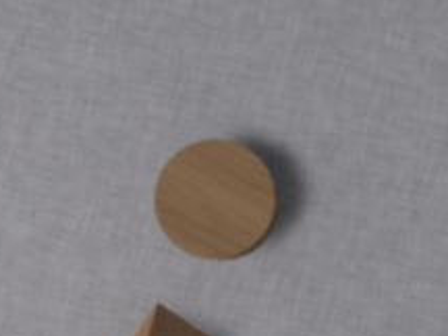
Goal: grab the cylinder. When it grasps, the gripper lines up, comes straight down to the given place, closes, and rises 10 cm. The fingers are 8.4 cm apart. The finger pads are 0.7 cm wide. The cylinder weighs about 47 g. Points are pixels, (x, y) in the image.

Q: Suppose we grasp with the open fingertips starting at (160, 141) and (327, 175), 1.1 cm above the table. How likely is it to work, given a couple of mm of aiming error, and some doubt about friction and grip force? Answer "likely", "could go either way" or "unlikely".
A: unlikely
